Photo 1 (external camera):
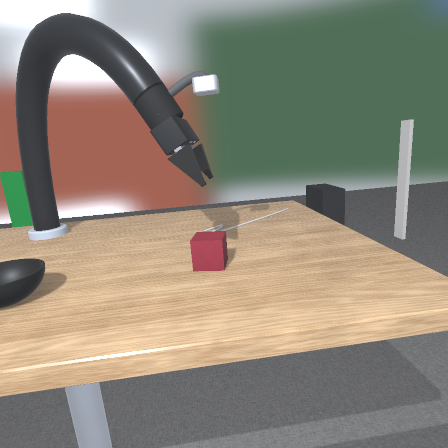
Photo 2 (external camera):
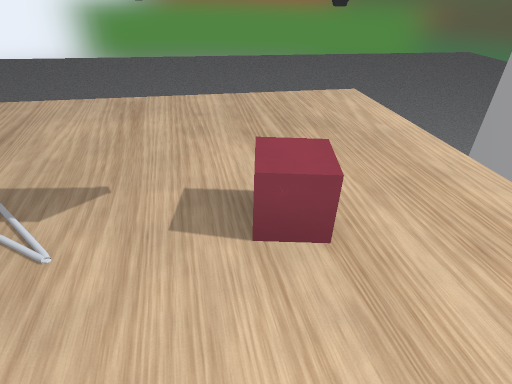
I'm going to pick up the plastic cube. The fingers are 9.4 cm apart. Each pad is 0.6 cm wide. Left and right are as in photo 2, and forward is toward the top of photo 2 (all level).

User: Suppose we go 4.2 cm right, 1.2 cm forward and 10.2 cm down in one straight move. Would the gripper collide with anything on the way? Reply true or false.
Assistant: false
